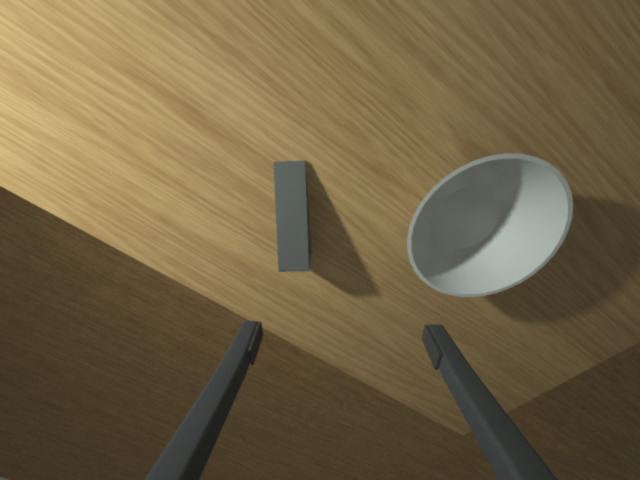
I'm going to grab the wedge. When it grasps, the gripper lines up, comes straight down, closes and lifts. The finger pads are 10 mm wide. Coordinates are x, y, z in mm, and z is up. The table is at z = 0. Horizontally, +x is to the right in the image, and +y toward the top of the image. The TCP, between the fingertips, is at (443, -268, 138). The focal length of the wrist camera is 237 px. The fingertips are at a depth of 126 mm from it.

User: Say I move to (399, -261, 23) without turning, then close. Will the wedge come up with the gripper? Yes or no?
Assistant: Yes

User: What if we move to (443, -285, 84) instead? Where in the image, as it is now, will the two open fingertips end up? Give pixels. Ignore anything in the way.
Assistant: (283, 292) and (393, 293)

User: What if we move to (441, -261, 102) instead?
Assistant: (273, 278) and (403, 280)

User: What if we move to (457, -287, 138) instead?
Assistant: (290, 354) and (442, 358)

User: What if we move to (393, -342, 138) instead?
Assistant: (200, 407) and (325, 412)

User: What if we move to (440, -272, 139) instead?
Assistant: (256, 335) and (416, 338)

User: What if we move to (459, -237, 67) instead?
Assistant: (304, 226) and (419, 226)

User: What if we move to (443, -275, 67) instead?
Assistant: (286, 269) and (390, 270)

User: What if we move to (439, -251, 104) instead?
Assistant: (267, 268) and (402, 269)
